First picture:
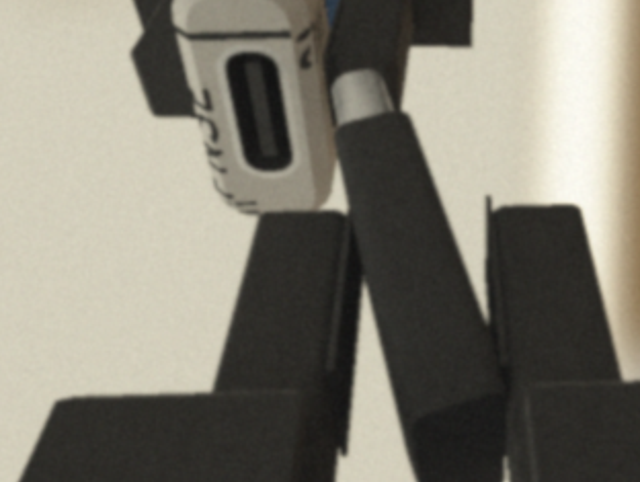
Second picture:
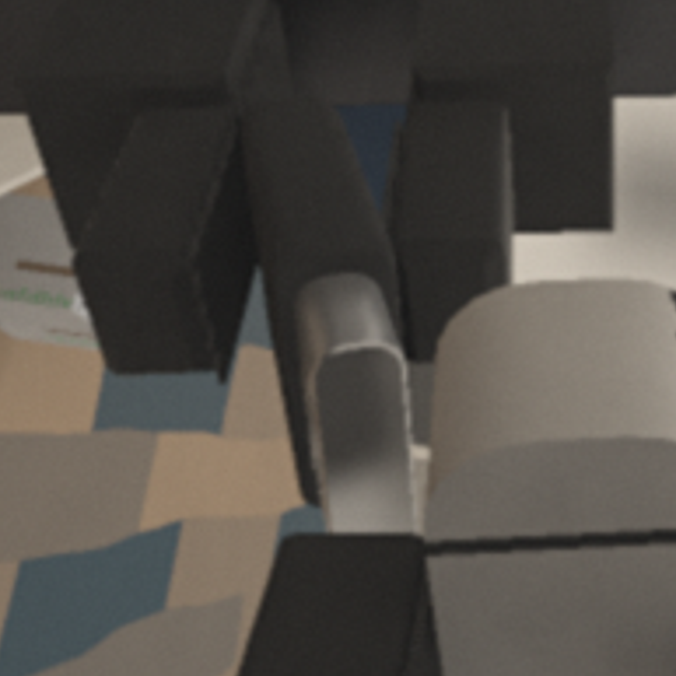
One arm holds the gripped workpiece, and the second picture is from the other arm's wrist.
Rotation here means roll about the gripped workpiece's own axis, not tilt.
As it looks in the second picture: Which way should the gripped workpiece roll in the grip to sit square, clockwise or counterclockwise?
counterclockwise
